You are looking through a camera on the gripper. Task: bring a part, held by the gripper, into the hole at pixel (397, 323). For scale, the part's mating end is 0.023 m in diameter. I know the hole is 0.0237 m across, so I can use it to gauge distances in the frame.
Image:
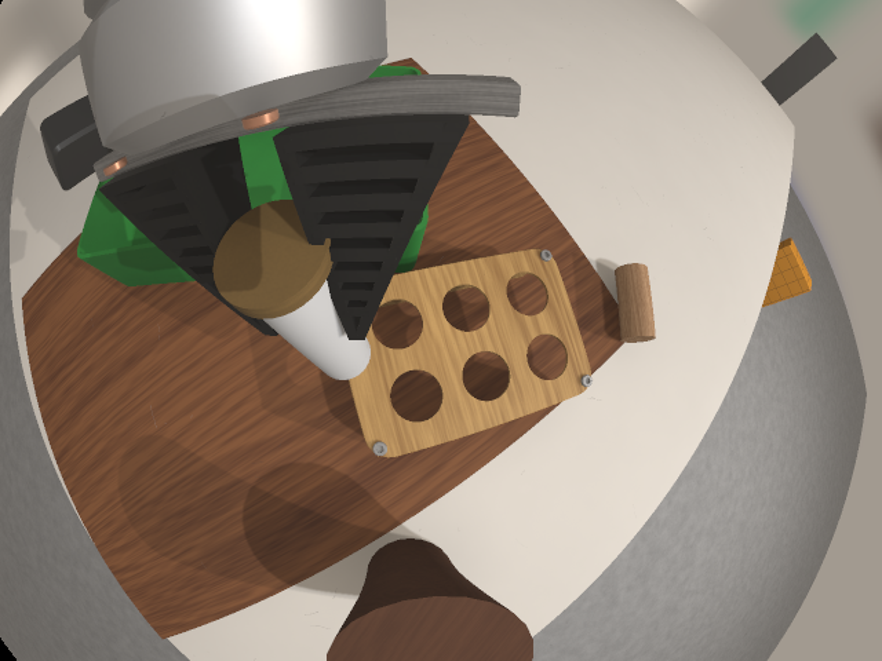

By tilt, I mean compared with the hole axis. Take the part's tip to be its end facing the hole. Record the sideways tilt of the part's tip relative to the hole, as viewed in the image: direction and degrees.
Right, 7.2°

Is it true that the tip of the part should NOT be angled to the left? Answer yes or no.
no

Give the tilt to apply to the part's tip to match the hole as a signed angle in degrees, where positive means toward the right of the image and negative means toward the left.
-7.2°

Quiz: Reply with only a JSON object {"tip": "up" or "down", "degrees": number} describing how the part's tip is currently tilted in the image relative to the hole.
{"tip": "down", "degrees": 8.0}

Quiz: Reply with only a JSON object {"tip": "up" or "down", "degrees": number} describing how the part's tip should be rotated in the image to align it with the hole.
{"tip": "up", "degrees": 8.0}

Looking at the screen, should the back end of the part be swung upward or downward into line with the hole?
downward

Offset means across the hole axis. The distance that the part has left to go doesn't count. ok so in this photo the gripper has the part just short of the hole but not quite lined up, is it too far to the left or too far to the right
too far to the left

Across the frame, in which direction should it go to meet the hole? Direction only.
right

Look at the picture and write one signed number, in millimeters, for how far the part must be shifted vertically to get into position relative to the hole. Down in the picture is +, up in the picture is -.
-16 mm
